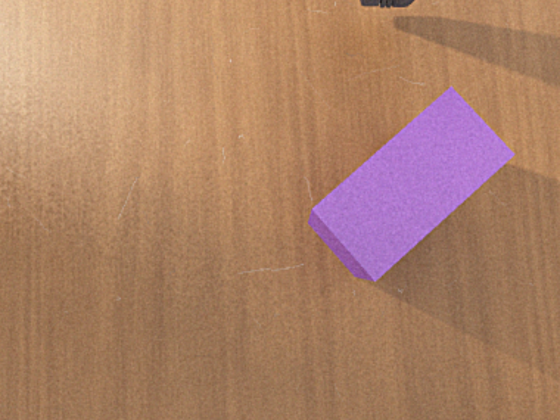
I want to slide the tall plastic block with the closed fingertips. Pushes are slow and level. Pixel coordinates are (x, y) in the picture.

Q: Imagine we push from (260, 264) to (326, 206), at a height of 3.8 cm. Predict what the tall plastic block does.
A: It slides, and turns clockwise by about 5° (seen from above).
